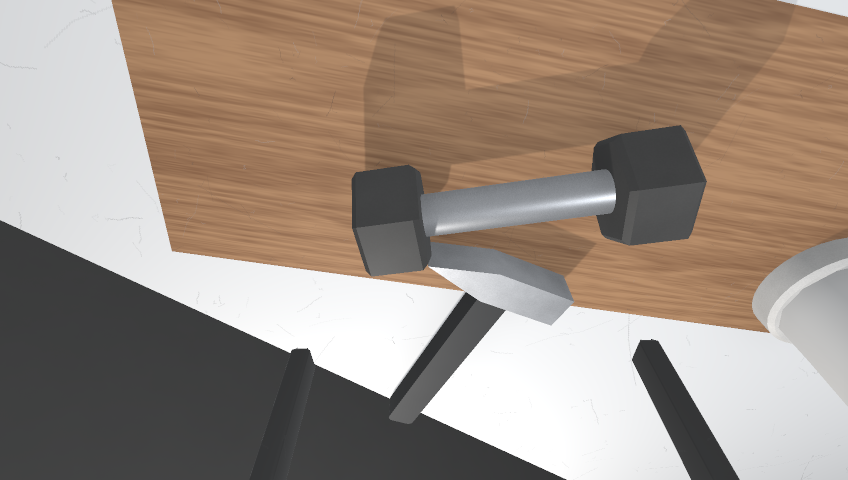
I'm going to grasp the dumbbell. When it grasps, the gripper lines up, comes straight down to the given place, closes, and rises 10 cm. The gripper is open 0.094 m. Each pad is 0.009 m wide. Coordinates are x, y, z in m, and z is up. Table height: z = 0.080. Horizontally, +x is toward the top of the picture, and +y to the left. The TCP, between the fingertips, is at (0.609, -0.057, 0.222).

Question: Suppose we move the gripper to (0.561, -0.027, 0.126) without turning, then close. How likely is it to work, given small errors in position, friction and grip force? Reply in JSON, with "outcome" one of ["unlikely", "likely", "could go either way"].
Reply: {"outcome": "unlikely"}
